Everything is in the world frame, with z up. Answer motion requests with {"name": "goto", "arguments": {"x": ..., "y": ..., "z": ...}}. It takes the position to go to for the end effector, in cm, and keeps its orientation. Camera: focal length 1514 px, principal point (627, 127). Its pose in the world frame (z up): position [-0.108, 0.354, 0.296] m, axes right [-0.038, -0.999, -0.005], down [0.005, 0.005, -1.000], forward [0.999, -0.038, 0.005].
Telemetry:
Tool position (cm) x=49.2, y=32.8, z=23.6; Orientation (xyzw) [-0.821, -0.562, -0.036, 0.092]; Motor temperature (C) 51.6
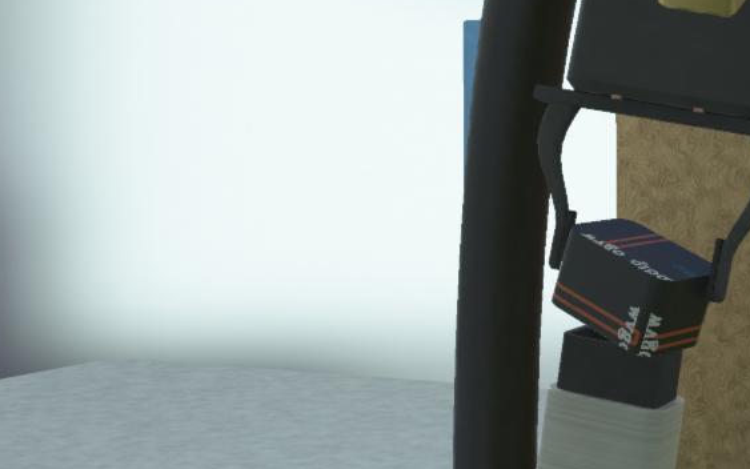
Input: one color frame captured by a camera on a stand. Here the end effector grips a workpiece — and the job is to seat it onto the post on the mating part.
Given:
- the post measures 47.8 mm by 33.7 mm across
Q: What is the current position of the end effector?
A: x=49.2, y=32.8, z=23.6

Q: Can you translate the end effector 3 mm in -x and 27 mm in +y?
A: {"name": "goto", "arguments": {"x": 48.9, "y": 35.5, "z": 23.6}}
